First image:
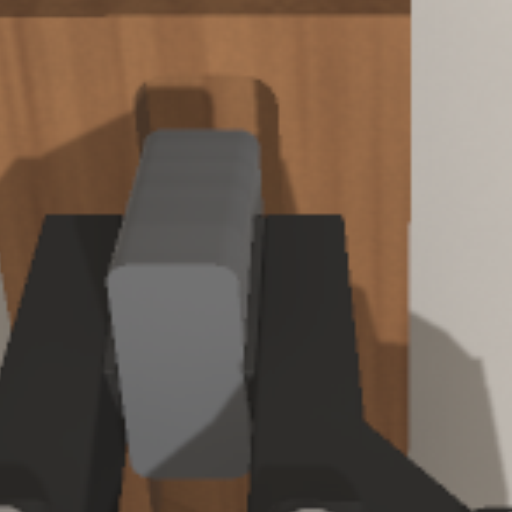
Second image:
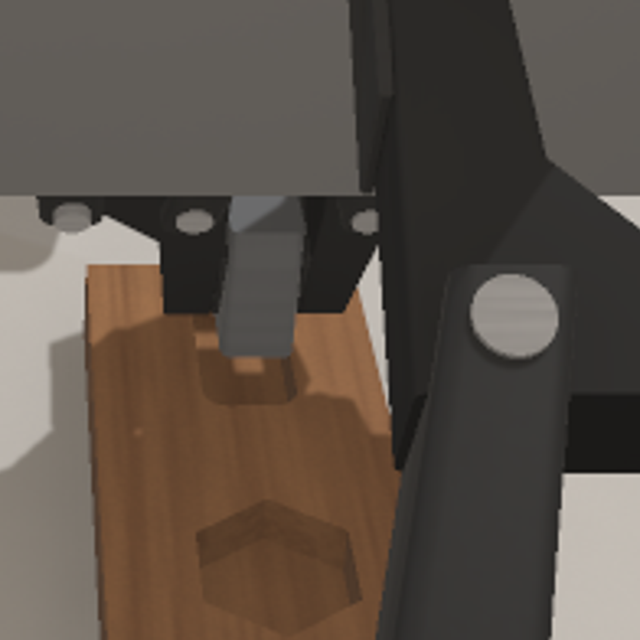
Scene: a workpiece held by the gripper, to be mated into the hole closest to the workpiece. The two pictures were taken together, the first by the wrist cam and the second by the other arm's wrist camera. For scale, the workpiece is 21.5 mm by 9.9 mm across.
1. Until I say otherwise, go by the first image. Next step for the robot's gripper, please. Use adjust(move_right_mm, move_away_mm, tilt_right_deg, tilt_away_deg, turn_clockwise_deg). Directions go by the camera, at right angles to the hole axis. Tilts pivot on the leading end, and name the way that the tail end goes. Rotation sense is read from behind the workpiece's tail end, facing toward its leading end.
adjust(-0.4, 0.0, 0, 0, 0)
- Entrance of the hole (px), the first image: (212, 191)
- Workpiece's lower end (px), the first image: (209, 233)
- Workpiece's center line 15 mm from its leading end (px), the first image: (190, 334)
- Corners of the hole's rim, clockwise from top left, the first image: (130, 75), (276, 75), (287, 297), (155, 296)
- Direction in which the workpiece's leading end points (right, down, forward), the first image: [0.01, -0.55, 0.83]
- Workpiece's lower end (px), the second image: (248, 306)
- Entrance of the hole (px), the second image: (242, 344)
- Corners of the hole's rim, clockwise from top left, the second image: (188, 289), (277, 288), (299, 405), (204, 405)
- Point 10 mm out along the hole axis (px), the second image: (247, 288)
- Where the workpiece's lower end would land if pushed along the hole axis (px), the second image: (245, 345)
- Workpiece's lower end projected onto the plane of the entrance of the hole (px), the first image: (217, 192)
